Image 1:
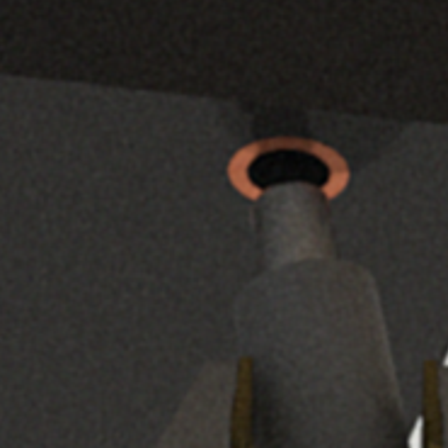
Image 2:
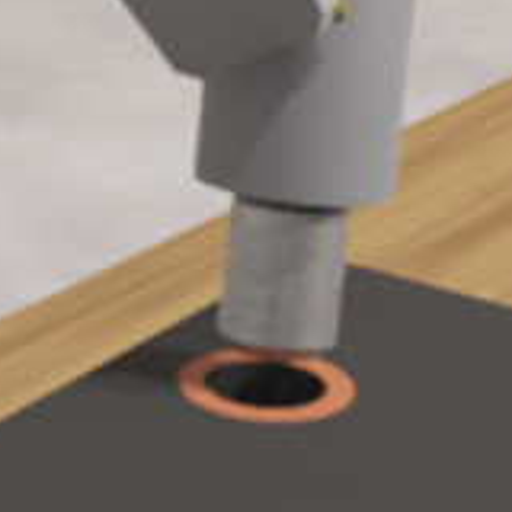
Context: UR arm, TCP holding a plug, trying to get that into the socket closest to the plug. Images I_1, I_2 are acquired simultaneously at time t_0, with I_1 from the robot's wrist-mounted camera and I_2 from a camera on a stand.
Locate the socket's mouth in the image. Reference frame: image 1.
(288,172)

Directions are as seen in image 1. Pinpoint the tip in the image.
(287,197)

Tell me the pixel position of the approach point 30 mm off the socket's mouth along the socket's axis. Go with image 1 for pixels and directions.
(278,405)

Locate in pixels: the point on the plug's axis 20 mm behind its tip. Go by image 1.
(313,346)

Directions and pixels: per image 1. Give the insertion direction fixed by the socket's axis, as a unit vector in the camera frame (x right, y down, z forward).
[0.02, -0.74, 0.67]

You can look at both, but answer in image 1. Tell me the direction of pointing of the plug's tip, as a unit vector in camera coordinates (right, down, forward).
[-0.17, -0.72, 0.67]

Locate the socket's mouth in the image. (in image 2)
(265,384)

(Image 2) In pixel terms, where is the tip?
(274,351)

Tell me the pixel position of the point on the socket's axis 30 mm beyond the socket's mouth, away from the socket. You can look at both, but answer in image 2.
(286,39)

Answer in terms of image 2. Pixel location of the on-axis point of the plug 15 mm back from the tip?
(294,173)

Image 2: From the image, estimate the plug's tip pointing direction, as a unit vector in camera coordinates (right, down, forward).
[-0.08, 0.98, 0.16]

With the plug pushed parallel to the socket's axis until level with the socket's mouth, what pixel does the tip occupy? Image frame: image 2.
(272,386)

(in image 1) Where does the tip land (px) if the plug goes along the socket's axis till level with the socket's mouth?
(288,175)

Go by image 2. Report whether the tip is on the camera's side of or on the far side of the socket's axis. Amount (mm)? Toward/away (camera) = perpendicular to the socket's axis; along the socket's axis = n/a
0.3 mm to the camera's side

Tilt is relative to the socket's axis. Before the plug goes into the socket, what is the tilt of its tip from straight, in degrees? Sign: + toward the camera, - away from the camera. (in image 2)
+10°

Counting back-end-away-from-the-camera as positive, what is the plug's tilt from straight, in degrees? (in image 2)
10 degrees

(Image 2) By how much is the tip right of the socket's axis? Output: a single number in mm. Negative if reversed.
0.6

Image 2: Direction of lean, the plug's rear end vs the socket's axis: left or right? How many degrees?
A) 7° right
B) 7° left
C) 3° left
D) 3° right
D
